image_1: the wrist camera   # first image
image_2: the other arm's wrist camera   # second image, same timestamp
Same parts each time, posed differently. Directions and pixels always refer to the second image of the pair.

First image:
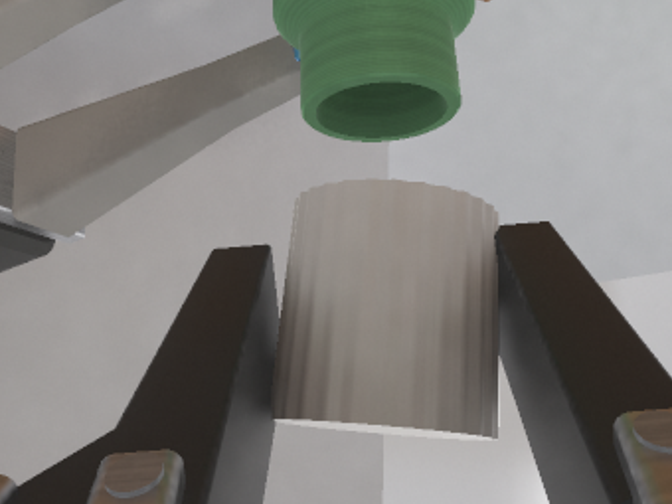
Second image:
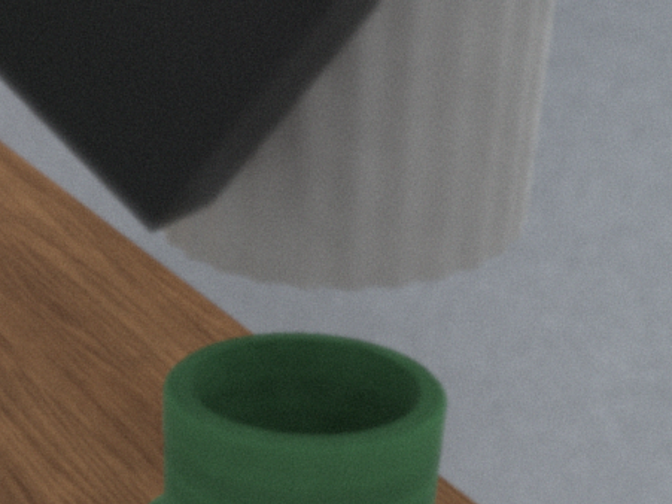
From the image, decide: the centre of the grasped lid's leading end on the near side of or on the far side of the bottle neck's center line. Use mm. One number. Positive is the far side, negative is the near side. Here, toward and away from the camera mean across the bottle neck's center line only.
0.4
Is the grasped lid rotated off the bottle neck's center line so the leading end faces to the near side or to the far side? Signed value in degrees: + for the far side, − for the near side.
7
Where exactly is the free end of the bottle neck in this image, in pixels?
(305, 382)

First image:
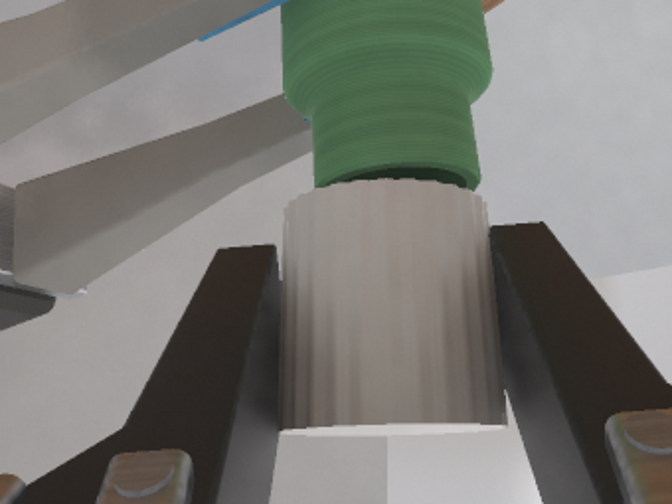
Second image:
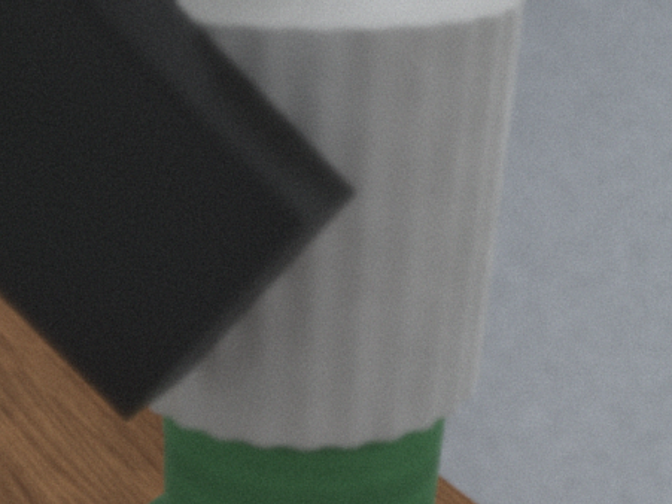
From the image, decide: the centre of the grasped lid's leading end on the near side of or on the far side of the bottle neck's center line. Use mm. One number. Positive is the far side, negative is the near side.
-2.2
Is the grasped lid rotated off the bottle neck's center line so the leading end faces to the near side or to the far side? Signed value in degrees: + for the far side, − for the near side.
3
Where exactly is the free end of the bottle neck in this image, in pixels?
(305, 382)

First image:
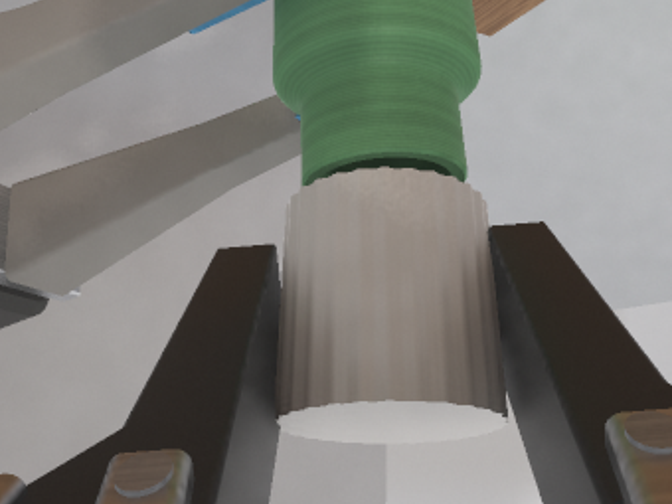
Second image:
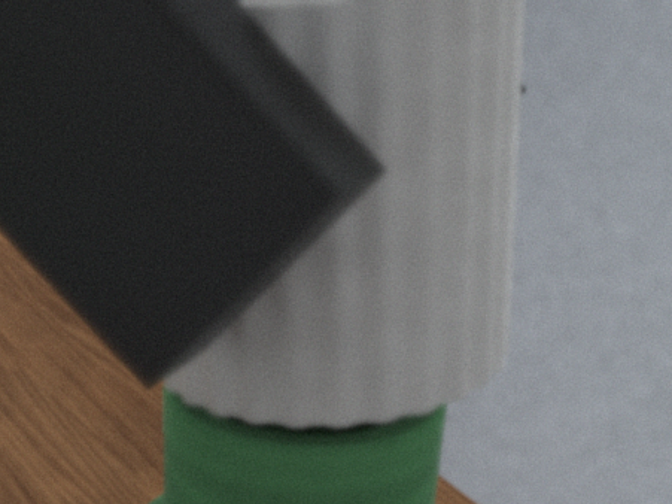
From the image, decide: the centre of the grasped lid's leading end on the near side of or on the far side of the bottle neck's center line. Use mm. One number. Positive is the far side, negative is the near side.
-0.8
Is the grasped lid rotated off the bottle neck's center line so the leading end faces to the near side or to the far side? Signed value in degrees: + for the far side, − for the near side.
1
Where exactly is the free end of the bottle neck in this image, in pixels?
(305, 382)

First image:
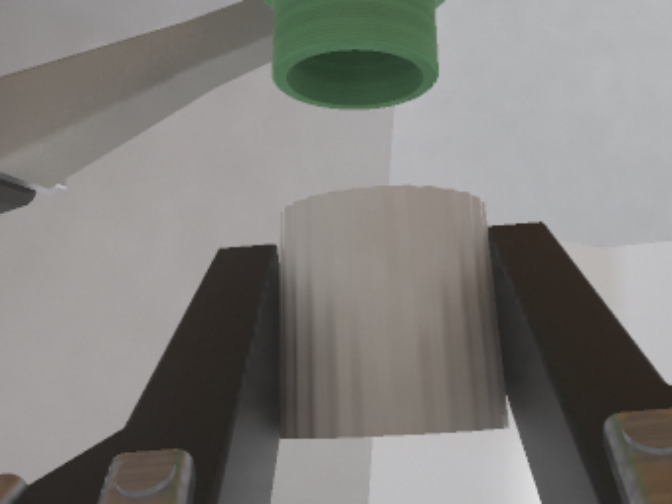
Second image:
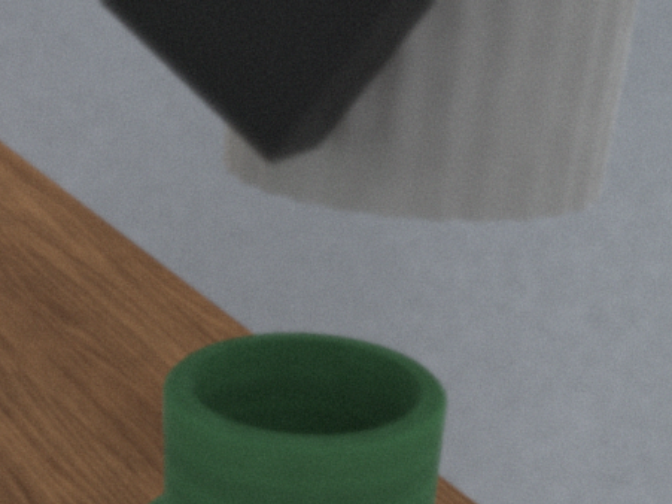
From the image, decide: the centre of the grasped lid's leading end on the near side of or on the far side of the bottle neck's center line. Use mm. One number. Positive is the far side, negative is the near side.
1.2
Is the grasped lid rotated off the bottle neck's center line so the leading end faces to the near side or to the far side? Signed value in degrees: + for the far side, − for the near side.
-2
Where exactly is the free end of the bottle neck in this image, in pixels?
(305, 382)

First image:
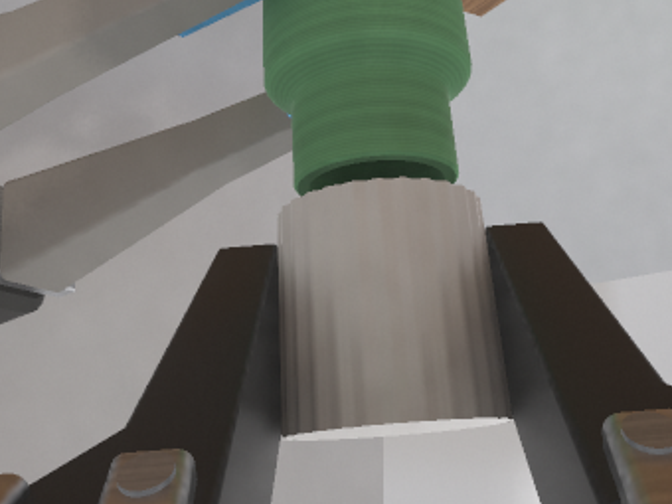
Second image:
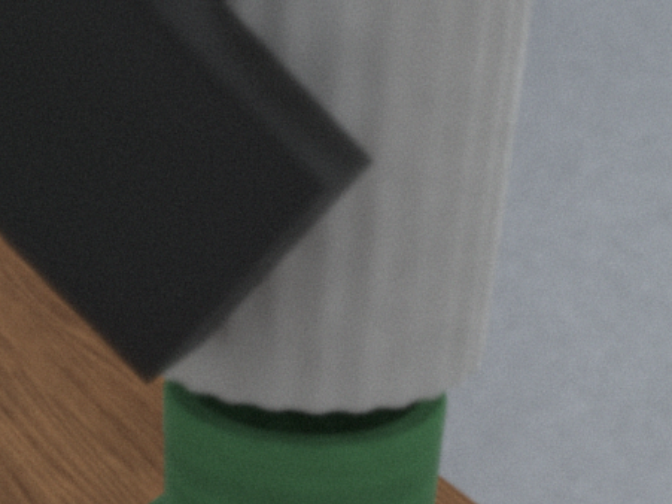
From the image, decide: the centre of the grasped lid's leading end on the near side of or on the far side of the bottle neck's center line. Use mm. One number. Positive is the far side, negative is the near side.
0.0
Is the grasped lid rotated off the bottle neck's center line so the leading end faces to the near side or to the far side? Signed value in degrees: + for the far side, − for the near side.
0
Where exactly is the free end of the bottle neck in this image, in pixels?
(305, 382)
